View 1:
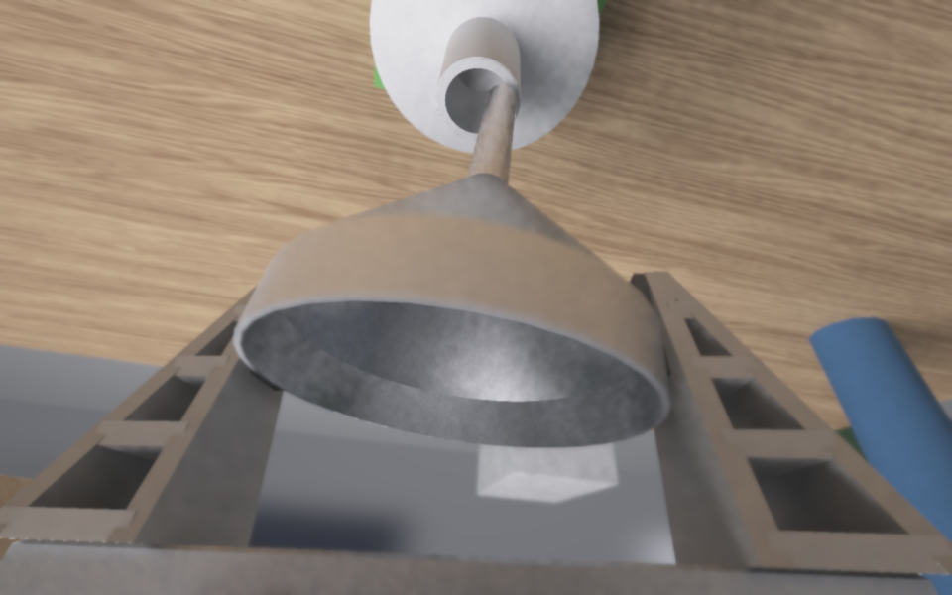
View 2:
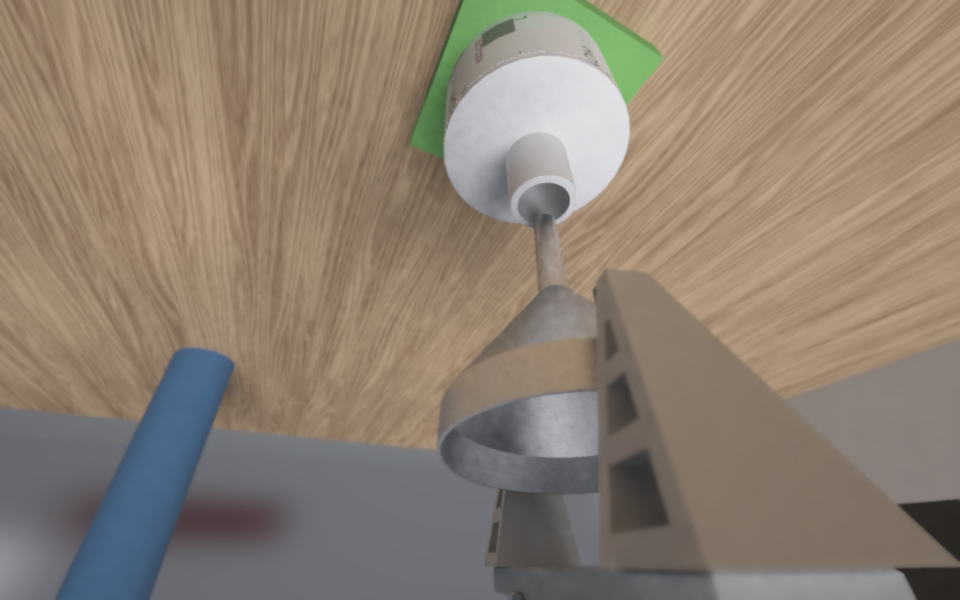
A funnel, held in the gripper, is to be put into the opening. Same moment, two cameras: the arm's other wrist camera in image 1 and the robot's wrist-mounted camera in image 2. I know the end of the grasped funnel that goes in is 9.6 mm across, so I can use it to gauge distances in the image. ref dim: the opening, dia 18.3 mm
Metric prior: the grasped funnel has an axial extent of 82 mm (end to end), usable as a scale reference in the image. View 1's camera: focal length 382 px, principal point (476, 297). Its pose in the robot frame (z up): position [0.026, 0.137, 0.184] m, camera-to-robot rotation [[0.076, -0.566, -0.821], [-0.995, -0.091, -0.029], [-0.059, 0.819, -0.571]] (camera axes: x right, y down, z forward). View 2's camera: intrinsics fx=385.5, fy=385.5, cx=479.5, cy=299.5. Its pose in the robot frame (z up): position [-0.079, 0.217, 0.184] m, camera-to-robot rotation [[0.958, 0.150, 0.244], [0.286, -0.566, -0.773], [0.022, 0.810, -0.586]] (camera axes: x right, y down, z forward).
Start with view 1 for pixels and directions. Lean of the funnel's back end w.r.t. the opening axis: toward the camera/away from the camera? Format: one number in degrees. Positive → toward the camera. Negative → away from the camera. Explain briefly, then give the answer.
If it were straight, the funnel would be seen about 28° from end-on
It's seen about 31° from end-on
Its back end leans 31 - 28 = 3° away from the camera, so its leading end points toward the camera
=> -3

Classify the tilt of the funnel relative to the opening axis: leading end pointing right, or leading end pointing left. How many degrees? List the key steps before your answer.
Leading end at (501, 98)
50 mm back along its center line: (476, 242)
If it were straight, that would be at (496, 234)
The difference has a component of 18.8 px left
At about 5.08 px/mm, that's 18.8 / 5.08 = 3.7 mm
Its back end leans asin(3.7 / 50) = 4° that way, so its leading end points right
=> right, 4 deg

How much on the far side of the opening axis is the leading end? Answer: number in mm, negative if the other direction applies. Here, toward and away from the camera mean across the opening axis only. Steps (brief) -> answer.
View 1: leading end at (501, 98), opening at (477, 103)
View 2: leading end at (544, 222), opening at (543, 204)
Let g be the gap along the axis, d the offset away from view 1's camera, and s the offset to the right in view 1
s ≈ 6.4 mm
In view 1 it looks -1.8 mm out along the axis: 0.48 g + 0.88 d - 0.05 s = -1.8
In view 2 it looks 6.4 mm out along the axis: 0.66 g - 0.38 d + 0.65 s = 6.4
Solving: g = 1.8 mm, d = -2.7 mm
=> -2.7
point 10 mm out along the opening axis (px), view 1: (475, 123)
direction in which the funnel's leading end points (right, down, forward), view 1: [0.13, -0.85, 0.52]
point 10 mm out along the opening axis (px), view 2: (547, 224)
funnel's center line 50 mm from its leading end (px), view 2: (560, 336)
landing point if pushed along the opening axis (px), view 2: (543, 219)
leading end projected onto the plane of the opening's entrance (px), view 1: (502, 95)

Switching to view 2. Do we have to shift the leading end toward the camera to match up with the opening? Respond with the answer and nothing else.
yes
